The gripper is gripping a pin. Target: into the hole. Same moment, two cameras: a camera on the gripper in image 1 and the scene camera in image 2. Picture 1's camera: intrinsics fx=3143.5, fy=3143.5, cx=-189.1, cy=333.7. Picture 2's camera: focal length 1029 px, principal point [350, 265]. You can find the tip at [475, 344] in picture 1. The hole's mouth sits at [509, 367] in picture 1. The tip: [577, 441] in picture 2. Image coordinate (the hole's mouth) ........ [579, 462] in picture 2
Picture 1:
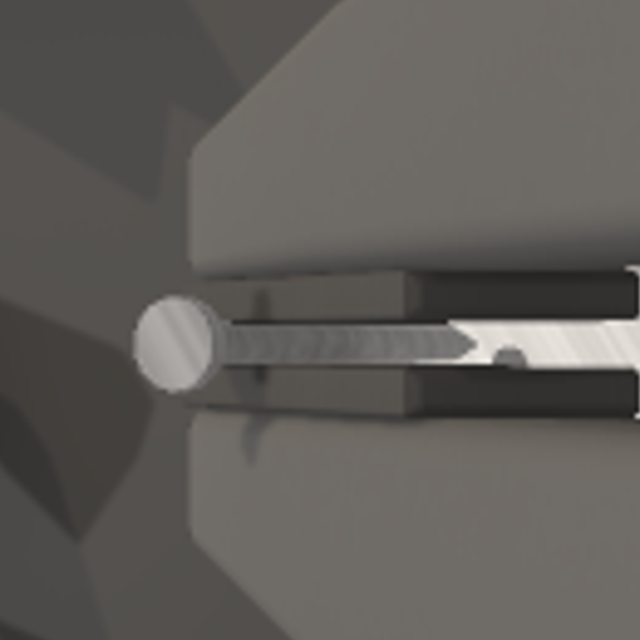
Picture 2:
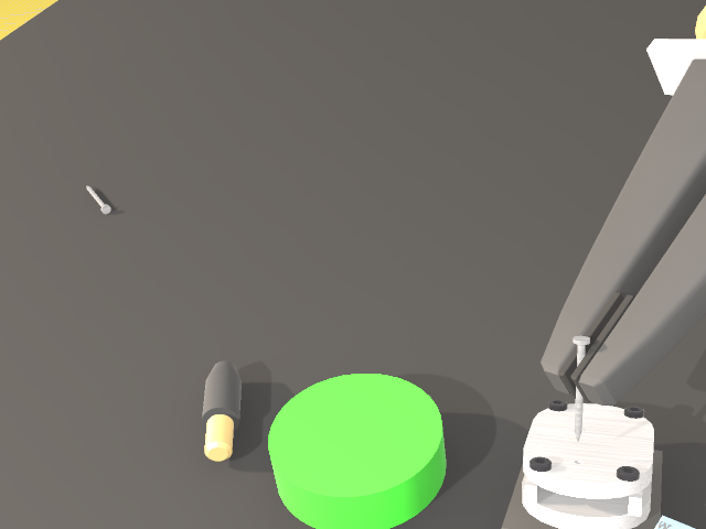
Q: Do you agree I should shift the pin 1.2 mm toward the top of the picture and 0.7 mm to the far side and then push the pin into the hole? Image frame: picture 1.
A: Not yet. That move goes the wrong way. Shift the pin 1.2 mm toward the bottom of the picture and 0.7 mm to the far side. Then push it straight in.
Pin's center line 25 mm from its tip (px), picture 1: [193, 344]
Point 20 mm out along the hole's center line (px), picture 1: [299, 370]
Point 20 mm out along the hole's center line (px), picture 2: [582, 385]
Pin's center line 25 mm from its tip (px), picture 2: [581, 344]
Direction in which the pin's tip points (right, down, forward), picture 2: [0.02, 0.97, 0.24]
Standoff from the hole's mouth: 4.8 mm
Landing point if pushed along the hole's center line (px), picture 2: [577, 459]
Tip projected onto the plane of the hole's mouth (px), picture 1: [522, 344]
